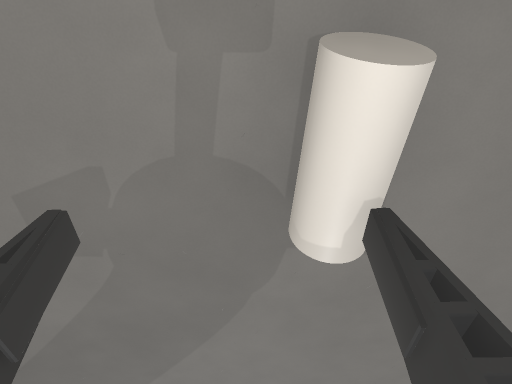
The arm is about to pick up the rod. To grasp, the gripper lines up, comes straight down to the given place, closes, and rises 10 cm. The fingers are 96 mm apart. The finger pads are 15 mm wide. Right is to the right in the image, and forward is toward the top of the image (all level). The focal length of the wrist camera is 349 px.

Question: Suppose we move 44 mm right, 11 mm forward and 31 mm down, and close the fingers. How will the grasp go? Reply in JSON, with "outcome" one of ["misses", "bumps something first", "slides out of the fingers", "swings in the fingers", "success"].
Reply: {"outcome": "success"}
